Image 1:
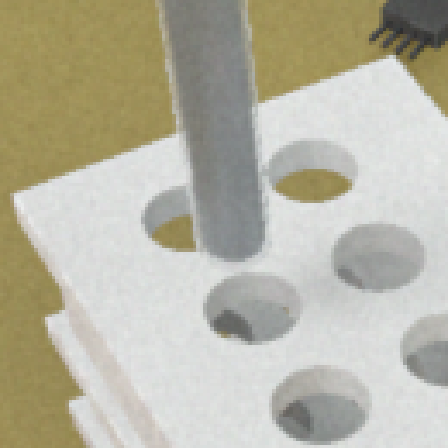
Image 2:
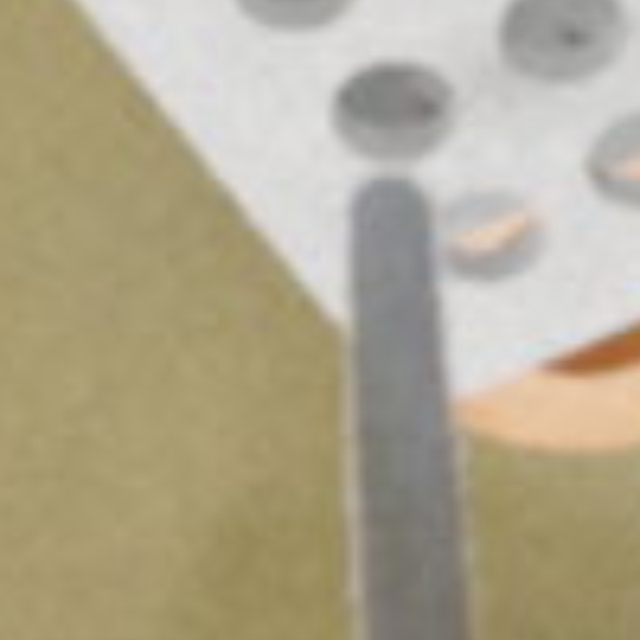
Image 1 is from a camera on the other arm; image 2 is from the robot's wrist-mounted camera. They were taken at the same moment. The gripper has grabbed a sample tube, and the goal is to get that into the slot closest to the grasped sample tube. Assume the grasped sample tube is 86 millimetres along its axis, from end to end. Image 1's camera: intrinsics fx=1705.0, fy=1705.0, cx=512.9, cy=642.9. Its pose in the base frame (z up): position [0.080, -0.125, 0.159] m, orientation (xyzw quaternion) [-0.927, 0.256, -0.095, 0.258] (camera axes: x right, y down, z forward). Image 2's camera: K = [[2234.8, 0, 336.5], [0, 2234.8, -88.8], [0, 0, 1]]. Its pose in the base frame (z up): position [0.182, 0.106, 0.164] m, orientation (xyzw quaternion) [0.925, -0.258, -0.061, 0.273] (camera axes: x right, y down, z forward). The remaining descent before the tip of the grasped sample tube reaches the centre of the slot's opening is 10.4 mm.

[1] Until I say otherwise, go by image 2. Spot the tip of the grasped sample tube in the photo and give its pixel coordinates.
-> [388, 199]

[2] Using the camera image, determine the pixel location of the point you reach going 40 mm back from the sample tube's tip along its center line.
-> [414, 589]

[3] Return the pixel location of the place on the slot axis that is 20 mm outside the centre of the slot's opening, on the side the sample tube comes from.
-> [407, 271]

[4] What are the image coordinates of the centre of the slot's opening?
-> [394, 112]

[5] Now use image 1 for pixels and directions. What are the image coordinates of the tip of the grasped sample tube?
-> [235, 246]

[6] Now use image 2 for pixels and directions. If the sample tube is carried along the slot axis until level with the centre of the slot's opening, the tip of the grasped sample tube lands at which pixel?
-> [383, 120]

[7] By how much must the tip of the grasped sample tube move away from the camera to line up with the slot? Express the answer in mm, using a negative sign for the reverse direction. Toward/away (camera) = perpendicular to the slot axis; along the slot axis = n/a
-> -1

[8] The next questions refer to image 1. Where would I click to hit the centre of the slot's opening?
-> [252, 307]

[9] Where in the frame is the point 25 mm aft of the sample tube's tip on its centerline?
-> [209, 56]

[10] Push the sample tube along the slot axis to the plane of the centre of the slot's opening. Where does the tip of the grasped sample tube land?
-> [243, 313]

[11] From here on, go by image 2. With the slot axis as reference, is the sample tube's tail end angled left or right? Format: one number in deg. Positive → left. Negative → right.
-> 0

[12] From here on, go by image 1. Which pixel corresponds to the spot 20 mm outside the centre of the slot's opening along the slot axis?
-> [236, 173]
